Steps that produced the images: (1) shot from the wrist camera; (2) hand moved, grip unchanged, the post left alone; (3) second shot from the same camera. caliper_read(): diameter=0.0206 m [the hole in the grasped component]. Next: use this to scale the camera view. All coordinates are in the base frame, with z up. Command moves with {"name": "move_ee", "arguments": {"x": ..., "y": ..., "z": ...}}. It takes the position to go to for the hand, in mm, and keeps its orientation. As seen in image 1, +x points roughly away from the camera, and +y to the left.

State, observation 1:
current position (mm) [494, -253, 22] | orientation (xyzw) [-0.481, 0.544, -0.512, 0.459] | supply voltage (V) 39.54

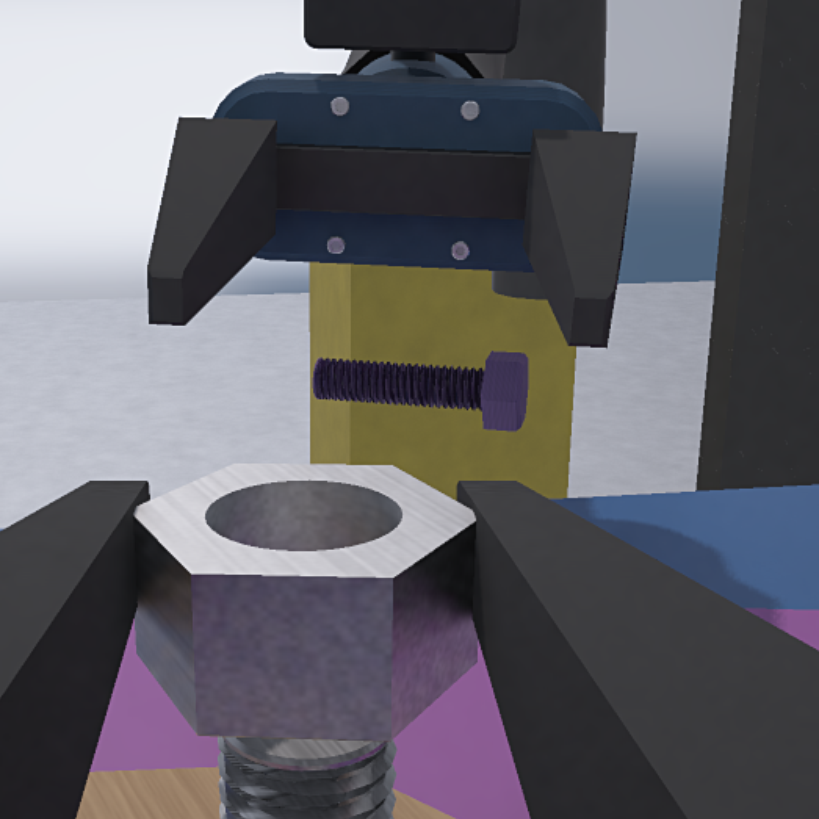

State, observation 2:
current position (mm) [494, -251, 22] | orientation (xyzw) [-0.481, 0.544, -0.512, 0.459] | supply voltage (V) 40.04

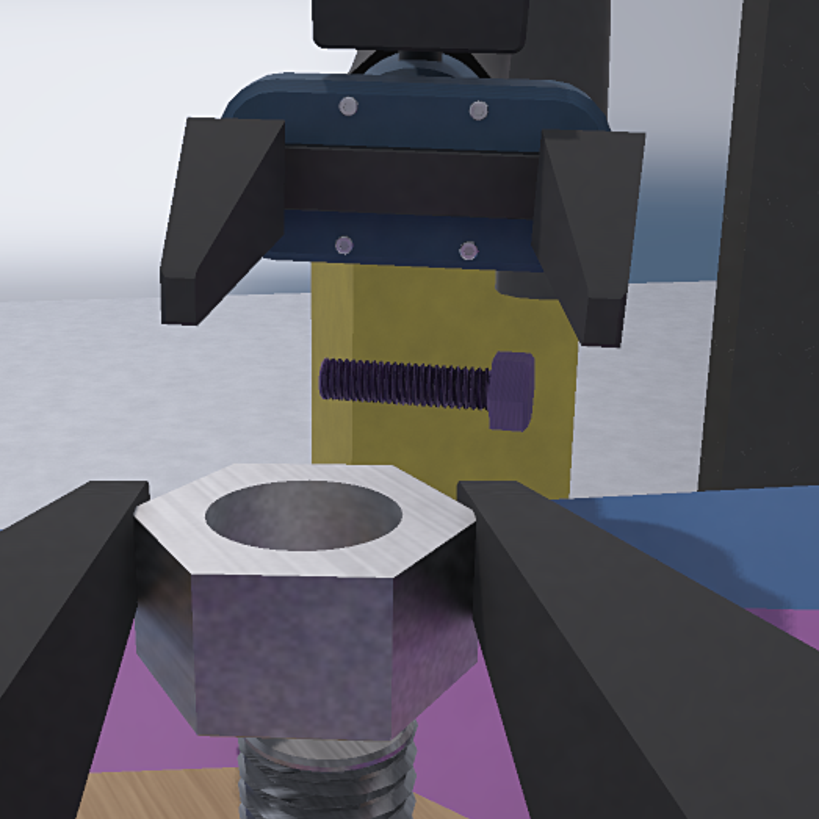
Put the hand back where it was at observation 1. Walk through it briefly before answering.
Now at [494, -251, 22]
Move by [0, -2, 0]
x: 494 + 0 = 494
y: -251 - 2 = -253
z: 22 + 0 = 22
So: {"name": "move_ee", "arguments": {"x": 494, "y": -253, "z": 22}}

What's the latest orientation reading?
[-0.481, 0.544, -0.512, 0.459]

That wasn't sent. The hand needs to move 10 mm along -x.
{"name": "move_ee", "arguments": {"x": 484, "y": -251, "z": 22}}
